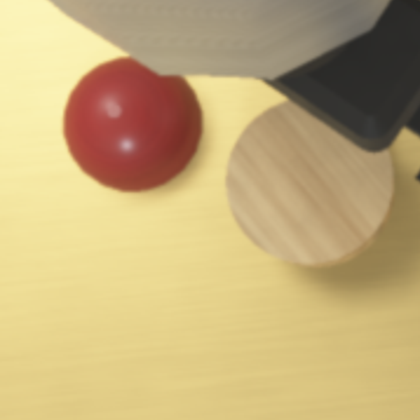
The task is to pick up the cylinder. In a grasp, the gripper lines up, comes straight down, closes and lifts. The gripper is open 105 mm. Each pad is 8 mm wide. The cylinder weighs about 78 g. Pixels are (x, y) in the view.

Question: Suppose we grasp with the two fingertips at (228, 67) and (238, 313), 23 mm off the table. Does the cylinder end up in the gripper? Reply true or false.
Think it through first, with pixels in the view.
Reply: Way in: clear.
The fingers overlap it by 12 mm from their tips.
They only catch its edge, so the first finger pushes it aside.
Answer: false
